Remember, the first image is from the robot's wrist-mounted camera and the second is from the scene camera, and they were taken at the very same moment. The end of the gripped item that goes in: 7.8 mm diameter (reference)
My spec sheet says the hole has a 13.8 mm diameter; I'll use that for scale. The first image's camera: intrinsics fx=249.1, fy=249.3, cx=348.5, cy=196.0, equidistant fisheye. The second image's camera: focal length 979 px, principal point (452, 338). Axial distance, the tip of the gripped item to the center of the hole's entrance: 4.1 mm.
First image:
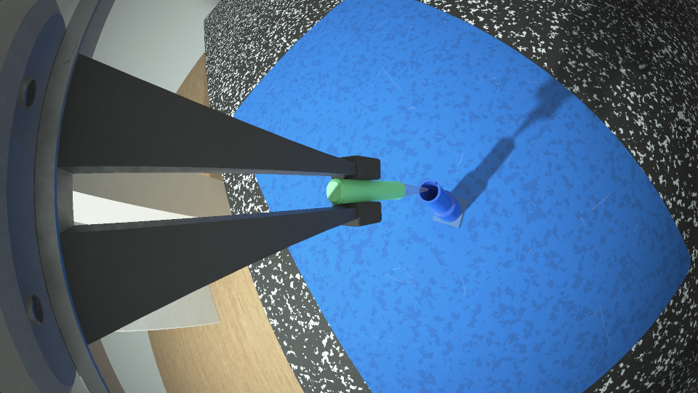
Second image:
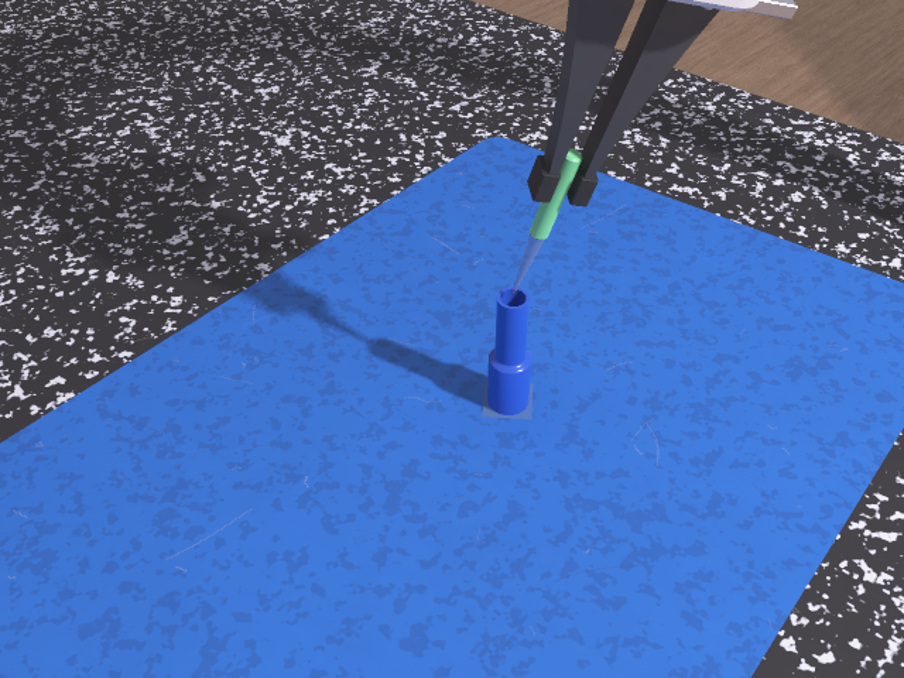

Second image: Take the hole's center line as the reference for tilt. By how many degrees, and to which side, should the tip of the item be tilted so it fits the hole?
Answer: 15° to the right

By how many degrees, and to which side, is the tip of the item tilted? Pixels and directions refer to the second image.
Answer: 15° to the left

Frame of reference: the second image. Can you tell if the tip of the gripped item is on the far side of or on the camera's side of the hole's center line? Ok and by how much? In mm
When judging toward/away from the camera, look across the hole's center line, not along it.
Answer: 0.0 mm

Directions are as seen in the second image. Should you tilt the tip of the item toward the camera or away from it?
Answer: toward

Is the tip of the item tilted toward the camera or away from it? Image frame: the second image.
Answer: away

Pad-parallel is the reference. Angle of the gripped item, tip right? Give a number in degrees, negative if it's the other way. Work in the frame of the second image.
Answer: 0

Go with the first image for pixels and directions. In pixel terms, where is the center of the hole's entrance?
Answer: (428, 191)

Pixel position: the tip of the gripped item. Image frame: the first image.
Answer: (427, 189)

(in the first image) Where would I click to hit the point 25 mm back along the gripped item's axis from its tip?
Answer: (411, 189)

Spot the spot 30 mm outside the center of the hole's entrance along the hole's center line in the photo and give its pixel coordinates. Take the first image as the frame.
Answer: (415, 179)

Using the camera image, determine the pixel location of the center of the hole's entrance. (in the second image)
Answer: (513, 297)

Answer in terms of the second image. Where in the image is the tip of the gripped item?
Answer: (513, 291)

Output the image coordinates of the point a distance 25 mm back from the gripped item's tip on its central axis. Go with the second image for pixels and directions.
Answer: (528, 257)

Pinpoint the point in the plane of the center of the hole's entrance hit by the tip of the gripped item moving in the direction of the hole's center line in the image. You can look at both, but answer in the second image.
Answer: (513, 297)

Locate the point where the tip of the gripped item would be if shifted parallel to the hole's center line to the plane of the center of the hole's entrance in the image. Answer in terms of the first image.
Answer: (428, 191)
